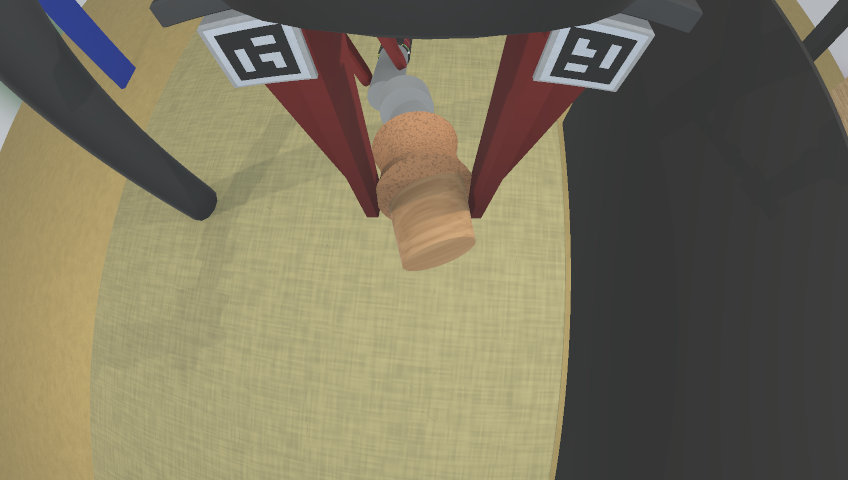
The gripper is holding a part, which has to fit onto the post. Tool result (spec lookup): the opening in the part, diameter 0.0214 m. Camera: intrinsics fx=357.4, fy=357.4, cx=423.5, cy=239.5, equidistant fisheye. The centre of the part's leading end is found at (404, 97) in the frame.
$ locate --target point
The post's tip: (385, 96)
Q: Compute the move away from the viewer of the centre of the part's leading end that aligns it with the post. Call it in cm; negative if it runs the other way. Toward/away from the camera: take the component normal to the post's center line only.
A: 0.27
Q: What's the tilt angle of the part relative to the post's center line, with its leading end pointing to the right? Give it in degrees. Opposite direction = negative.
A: -9
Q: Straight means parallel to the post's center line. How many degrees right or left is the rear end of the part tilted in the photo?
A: 9° right.
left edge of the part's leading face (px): (378, 95)
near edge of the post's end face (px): (387, 81)
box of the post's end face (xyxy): [367, 81, 402, 111]
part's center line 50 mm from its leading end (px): (415, 149)
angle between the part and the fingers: 67 deg
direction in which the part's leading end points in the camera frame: [-0.15, -0.78, 0.61]
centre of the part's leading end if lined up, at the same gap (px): (384, 98)
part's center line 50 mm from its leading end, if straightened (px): (398, 148)
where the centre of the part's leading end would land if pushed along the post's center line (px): (404, 95)
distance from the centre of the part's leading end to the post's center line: 1.11 cm
